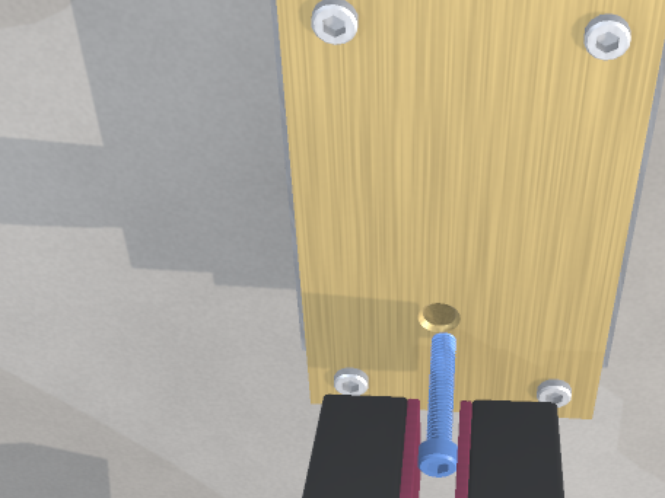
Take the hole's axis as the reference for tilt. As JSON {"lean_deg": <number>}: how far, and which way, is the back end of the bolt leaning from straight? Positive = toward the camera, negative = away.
{"lean_deg": -3}
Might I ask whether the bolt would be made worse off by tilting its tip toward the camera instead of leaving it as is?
Yes
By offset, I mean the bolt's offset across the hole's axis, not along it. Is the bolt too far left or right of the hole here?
right
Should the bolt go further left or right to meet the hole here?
left
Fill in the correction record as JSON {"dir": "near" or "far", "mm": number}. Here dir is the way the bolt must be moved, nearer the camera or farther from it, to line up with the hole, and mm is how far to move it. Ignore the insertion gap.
{"dir": "near", "mm": 2}
